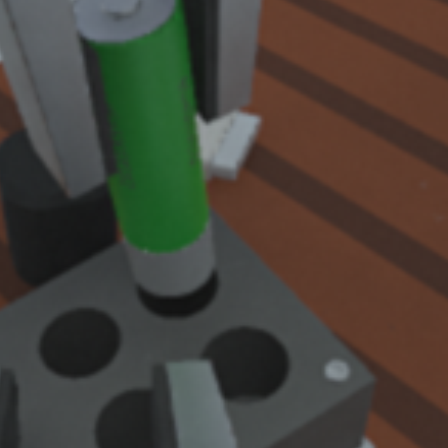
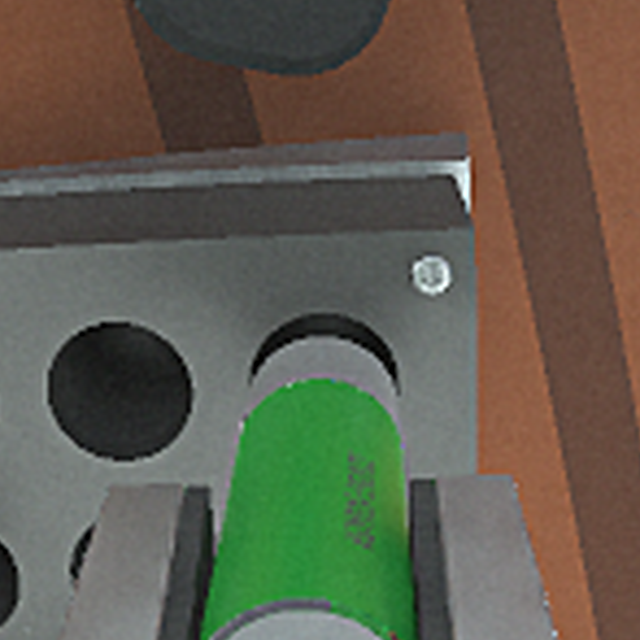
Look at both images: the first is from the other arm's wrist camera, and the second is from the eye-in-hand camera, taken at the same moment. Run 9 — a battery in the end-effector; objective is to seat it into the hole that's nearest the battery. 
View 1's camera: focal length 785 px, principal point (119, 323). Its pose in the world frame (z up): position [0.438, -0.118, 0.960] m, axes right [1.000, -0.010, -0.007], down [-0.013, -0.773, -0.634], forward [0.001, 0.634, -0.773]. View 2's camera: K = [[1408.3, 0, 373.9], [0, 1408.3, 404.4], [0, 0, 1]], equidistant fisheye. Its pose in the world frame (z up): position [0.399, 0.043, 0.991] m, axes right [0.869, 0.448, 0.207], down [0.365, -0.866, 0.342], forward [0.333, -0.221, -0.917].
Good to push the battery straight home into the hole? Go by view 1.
Yes. It's lined up and straight, so slide it straight in.
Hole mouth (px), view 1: (177, 285)
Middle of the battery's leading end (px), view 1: (173, 263)
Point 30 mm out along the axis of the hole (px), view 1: (160, 196)
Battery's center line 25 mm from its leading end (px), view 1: (157, 185)
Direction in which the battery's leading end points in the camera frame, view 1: [0.18, 0.55, 0.82]
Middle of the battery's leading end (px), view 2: (322, 407)
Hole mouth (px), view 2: (324, 384)
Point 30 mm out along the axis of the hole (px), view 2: (320, 480)
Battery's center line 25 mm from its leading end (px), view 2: (317, 493)
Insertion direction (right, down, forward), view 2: [-0.02, -0.36, 0.93]
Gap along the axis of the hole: 8.2 mm
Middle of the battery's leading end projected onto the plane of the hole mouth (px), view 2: (323, 384)
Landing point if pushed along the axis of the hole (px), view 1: (177, 285)
